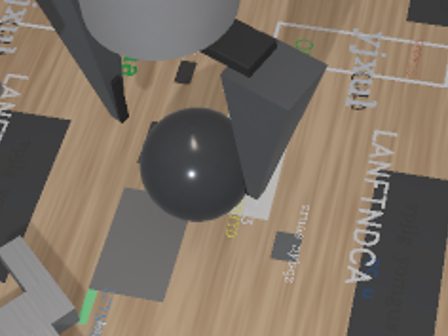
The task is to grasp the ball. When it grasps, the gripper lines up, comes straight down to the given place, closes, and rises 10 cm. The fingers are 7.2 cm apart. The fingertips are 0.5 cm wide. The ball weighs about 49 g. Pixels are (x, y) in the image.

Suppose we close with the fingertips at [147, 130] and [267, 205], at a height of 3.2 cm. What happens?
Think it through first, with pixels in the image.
Way in: clear.
The fingers overlap it by 2.2 cm from their tips.
Width at the pads: 5.2 cm
Once gripped, the pads press on it about 10° from head-on.
Weight: about 49 g
Center of mass: [197, 164], 0.2 cm horizontally from the middle of where it's gripped
The pads can hold that.
Answer: It's held firmly, and lifts cleanly.
